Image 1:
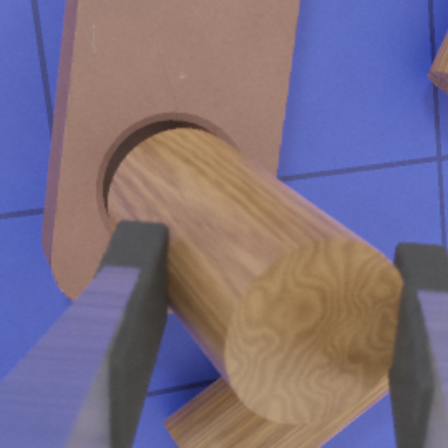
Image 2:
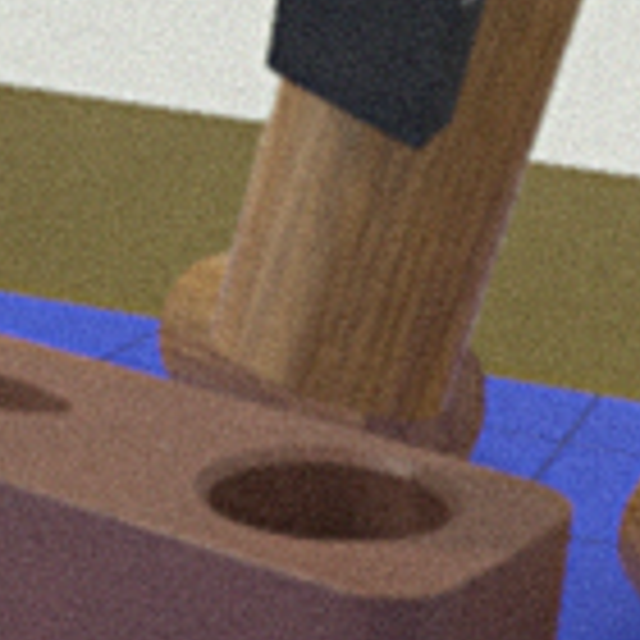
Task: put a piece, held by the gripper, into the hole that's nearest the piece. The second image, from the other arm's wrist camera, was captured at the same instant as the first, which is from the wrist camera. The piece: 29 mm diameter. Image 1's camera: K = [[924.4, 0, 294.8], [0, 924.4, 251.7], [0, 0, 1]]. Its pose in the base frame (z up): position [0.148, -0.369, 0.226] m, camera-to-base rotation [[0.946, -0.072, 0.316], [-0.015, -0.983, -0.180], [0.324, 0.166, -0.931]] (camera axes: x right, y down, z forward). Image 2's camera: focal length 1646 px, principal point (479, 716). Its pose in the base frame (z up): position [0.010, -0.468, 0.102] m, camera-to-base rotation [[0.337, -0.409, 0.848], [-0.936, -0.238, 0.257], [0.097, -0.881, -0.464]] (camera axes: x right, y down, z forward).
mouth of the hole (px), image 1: (175, 191)
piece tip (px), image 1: (179, 200)
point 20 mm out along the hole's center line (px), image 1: (196, 201)
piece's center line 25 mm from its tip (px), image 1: (226, 244)
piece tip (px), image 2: (329, 369)
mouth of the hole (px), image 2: (330, 490)
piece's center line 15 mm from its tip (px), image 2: (367, 246)
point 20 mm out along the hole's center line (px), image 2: (339, 330)
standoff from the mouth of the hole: 15.9 mm
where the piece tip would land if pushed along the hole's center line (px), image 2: (322, 496)
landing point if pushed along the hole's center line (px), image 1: (164, 191)
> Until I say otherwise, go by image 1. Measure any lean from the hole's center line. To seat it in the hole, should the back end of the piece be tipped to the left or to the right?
left
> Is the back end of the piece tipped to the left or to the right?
right
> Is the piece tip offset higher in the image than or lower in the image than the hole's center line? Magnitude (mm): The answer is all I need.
0.0 mm
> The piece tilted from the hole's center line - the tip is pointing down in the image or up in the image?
up
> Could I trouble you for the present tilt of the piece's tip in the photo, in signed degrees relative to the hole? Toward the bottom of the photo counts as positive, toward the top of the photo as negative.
-12°
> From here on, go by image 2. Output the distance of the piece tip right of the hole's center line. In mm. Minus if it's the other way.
-0.9
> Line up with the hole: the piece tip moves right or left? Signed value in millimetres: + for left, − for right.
-0.9
